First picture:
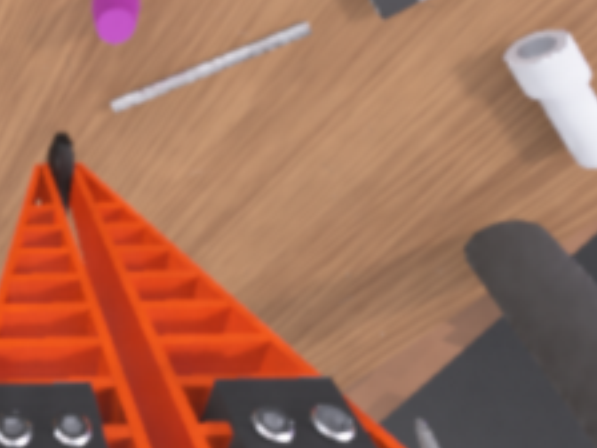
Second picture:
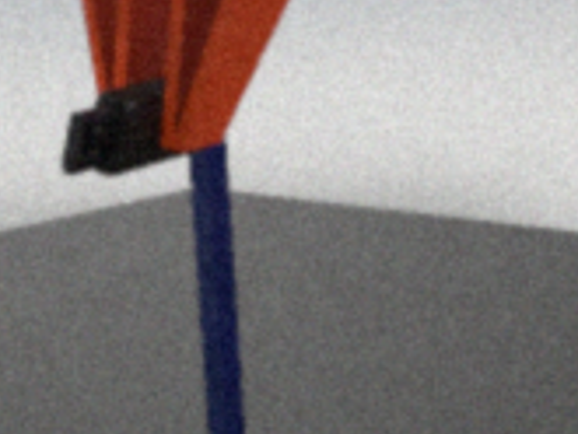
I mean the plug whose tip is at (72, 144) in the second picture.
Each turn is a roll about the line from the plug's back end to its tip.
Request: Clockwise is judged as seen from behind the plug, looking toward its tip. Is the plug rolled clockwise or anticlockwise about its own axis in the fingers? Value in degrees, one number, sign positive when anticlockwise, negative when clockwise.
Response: 5.7

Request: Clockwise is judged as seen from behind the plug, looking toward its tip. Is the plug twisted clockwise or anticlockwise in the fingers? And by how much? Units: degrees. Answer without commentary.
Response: Anticlockwise, 5.7°
